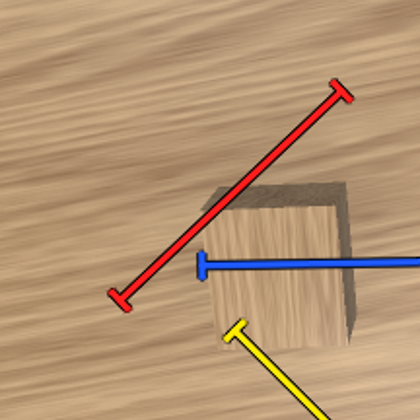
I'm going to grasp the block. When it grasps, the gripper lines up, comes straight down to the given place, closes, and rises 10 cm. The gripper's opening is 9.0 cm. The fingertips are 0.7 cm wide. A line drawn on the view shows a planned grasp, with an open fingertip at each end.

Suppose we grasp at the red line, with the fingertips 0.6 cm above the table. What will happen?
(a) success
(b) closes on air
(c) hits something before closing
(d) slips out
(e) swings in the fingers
d
